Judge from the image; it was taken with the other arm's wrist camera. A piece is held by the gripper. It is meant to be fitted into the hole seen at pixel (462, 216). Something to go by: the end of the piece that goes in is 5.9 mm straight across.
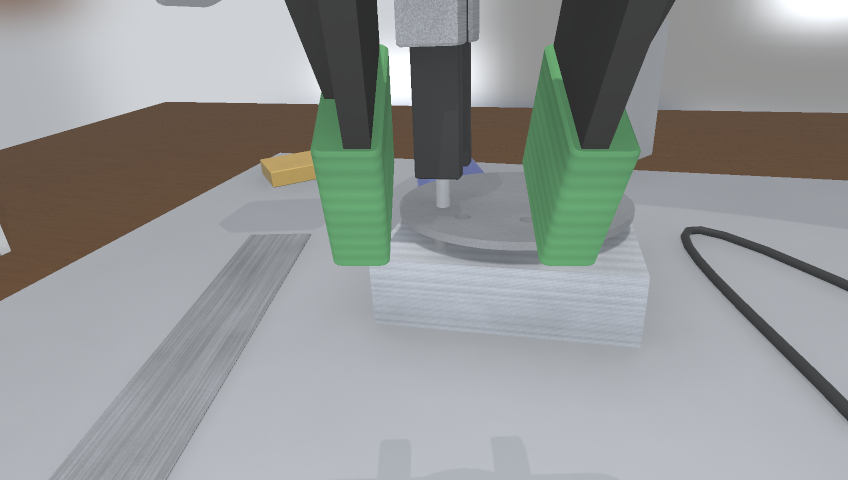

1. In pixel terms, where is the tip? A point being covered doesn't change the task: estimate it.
[443, 208]

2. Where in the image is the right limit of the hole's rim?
[471, 216]

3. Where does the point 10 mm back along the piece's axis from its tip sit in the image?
[442, 186]

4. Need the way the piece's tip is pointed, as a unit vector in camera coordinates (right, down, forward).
[0.04, 0.93, 0.36]

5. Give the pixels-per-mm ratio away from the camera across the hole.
0.7

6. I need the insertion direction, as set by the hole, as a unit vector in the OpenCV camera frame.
[0.04, 0.93, 0.36]

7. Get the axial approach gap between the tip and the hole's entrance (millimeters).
1.3 mm

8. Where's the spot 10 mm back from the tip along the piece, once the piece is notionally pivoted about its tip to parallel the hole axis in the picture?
[442, 186]

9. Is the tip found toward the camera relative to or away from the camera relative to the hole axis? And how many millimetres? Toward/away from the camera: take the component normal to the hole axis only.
Away, 8.8 mm

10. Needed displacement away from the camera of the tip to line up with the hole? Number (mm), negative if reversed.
-8.8

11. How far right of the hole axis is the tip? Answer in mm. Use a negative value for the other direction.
-8.4

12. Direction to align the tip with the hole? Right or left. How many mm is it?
Right, 8.4 mm

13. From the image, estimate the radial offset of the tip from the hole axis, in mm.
12.2 mm
